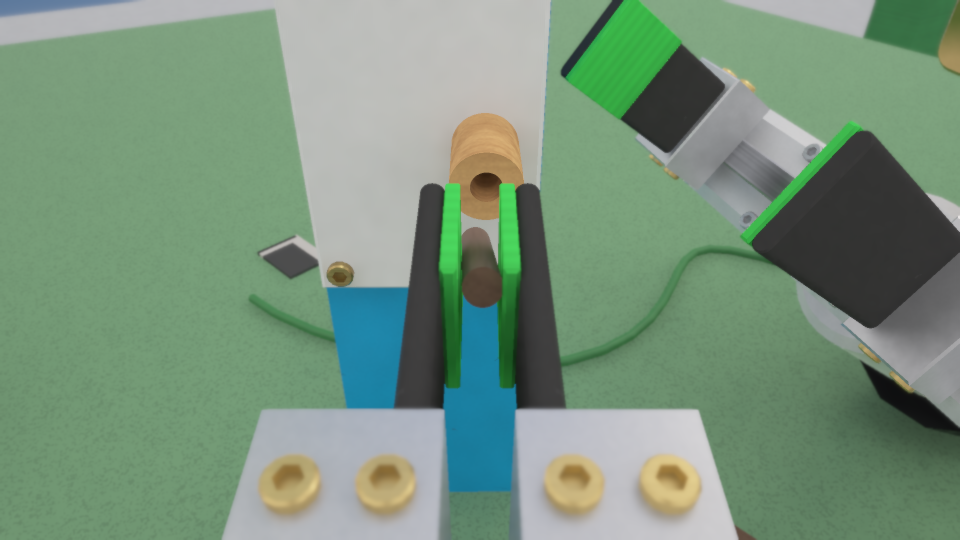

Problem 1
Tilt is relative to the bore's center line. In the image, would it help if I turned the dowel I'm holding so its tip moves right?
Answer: Yes
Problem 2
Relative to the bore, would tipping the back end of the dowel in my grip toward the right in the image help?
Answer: No
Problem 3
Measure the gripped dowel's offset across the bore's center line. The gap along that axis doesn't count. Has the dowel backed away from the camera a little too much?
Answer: Yes
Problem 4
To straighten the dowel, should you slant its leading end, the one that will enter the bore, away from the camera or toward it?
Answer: toward
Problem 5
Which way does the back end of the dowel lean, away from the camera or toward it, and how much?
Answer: Toward the camera, 23 degrees.
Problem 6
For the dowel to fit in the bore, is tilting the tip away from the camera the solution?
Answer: No
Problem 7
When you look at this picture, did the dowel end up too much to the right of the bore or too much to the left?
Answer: left
